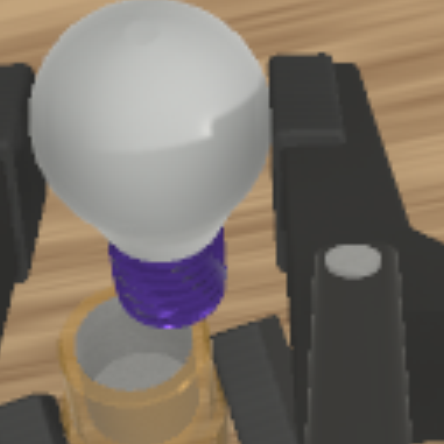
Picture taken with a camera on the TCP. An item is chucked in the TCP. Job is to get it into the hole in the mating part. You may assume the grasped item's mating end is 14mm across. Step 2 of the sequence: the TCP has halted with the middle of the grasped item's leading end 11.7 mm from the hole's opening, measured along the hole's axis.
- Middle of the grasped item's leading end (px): (171, 286)
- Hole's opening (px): (133, 340)
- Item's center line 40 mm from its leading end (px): (144, 53)
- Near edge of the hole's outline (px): (140, 389)
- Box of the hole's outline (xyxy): [74, 293, 192, 390]
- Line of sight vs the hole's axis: 35°
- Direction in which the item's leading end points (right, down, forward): [-0.01, 0.63, 0.78]
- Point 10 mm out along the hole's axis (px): (126, 295)
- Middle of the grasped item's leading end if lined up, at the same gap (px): (125, 287)
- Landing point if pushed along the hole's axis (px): (178, 339)
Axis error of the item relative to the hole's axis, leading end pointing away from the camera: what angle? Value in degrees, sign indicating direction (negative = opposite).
0
